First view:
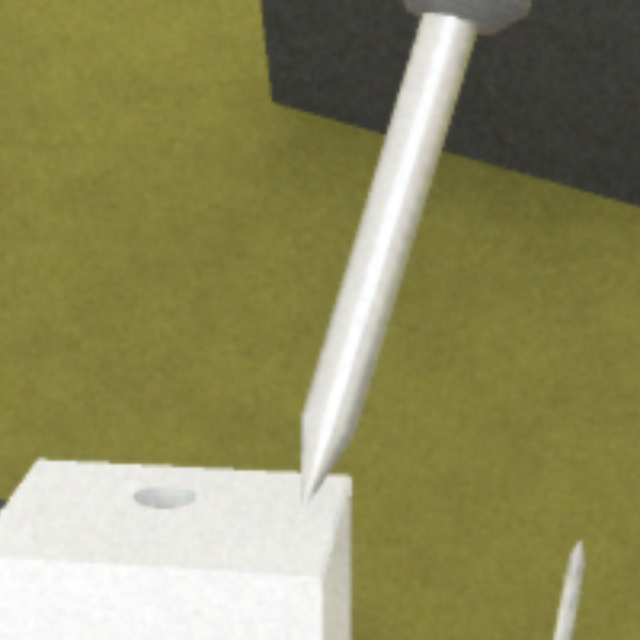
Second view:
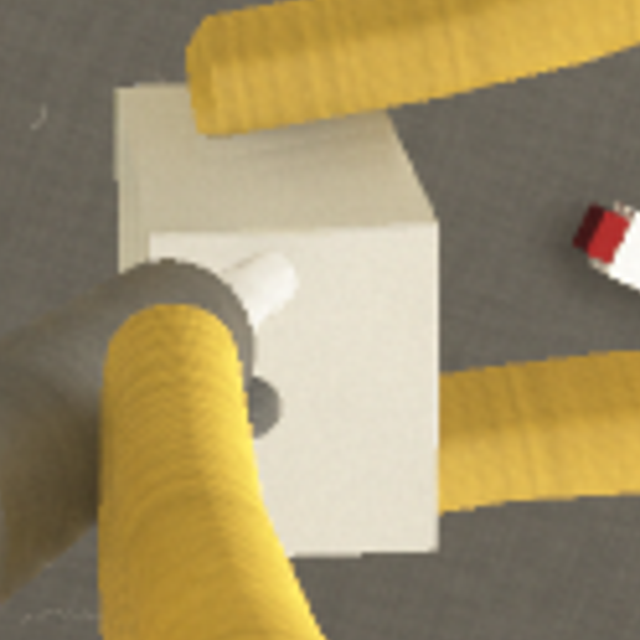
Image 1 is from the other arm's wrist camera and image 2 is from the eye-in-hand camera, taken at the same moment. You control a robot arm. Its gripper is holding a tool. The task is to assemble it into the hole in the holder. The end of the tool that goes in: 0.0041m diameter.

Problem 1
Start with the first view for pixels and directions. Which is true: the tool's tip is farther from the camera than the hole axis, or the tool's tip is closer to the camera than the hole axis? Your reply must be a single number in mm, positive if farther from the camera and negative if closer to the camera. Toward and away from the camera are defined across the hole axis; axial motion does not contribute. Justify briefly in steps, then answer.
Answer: The first view: tip at (303, 504), hole at (165, 496)
The second view: tip at (282, 270), hole at (248, 408)
Let g be the gap along the axis, d the offset away from the first view's camera, and s the offset to the right in the first view
s ≈ 10.2 mm
In the first view it looks -0.7 mm out along the axis: 0.93 g + 0.36 d - 0.01 s = -0.7
In the second view it looks 4.9 mm across the axis (right is positive): -1.0 d + 0.09 s = 4.9
Solving: g = 0.9 mm, d = -4.0 mm
Answer: -4.0
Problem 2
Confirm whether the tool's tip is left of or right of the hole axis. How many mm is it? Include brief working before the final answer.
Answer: Tip at (303, 504), hole at (165, 496)
Gap along the axis ≈ 0.9 mm
Pushed straight in, it lands at (303, 516)
Its miss has a component of 138.2 px right
Scale that way ≈ 13.59 px/mm
Offset = 138.2 / 13.59 = 10.2 mm
Answer: 10.2 mm right
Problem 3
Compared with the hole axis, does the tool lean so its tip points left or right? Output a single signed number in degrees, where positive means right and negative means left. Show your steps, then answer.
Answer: Tip at (303, 504)
30 mm back along its center line: (424, 108)
If it were straight, that would be at (305, 95)
The difference has a component of 125.7 px right
At about 14.22 px/mm, that's 125.7 / 14.22 = 8.8 mm
Its tail end leans asin(8.8 / 30) = 17° that way, so its tip points left
Answer: -17
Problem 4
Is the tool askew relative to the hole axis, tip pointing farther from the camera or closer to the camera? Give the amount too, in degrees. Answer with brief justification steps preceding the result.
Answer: If it were straight, the tool would be seen about 69° from end-on
It's seen about 85° from end-on
Its tail end leans 85 - 69 = 16° farther from the camera, so its tip points closer to the camera
Answer: 16° closer
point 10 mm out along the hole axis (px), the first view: (163, 368)
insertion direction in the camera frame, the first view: [0.01, 0.97, 0.26]
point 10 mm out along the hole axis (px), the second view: (264, 469)
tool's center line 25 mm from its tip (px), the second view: (213, 316)
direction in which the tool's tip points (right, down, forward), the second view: [0.25, 0.07, 0.97]
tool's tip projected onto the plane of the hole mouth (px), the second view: (280, 265)
